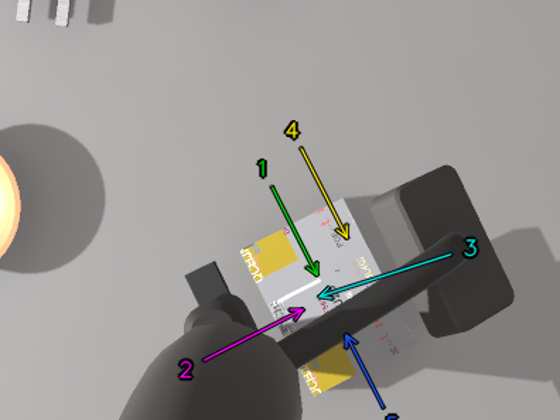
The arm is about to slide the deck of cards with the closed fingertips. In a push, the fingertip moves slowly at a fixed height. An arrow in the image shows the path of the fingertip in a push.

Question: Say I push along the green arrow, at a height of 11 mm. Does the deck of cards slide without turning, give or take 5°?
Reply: Yes

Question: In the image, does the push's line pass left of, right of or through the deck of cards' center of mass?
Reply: Through it

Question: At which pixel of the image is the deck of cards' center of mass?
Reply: (328, 295)

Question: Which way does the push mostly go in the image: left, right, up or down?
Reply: down
